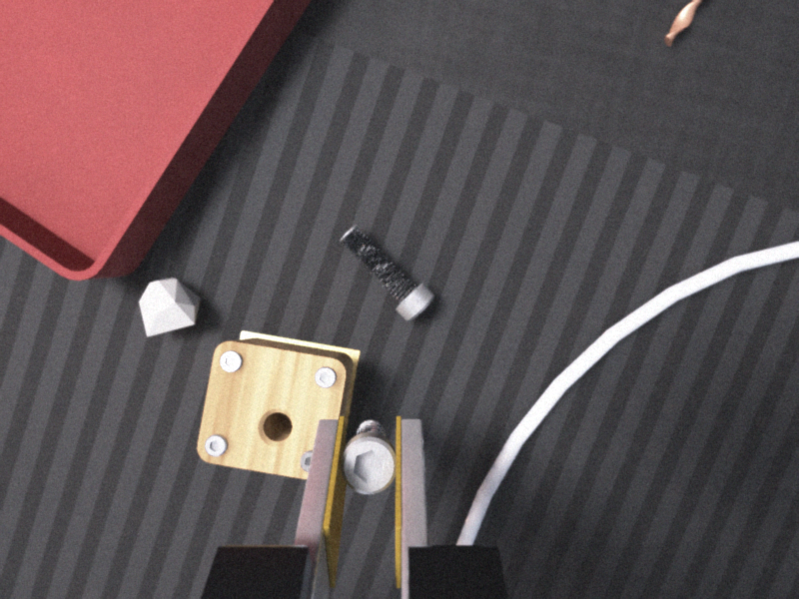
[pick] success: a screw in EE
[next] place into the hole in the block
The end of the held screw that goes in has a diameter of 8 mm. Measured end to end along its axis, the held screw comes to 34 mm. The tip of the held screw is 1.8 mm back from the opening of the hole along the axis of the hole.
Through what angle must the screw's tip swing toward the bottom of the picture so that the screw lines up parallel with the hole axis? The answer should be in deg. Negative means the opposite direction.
-1

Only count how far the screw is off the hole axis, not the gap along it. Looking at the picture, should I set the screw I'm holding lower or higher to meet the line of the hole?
higher

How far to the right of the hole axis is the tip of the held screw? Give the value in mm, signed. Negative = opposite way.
27

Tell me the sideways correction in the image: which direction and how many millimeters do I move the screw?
Left, 27 mm

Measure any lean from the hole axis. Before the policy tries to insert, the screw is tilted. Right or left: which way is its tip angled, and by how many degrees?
Left, 2 degrees

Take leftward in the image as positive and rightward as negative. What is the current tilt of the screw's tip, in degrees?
2°

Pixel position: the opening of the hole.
(276, 427)

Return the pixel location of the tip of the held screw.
(370, 433)

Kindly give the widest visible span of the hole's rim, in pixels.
30 px

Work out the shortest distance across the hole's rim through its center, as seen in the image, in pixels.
29 px

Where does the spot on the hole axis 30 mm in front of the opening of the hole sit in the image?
(247, 456)

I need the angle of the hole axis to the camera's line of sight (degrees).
17°

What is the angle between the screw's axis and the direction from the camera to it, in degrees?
12°

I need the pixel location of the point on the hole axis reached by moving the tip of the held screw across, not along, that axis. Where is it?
(275, 429)

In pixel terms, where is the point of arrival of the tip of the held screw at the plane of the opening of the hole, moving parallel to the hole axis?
(371, 432)
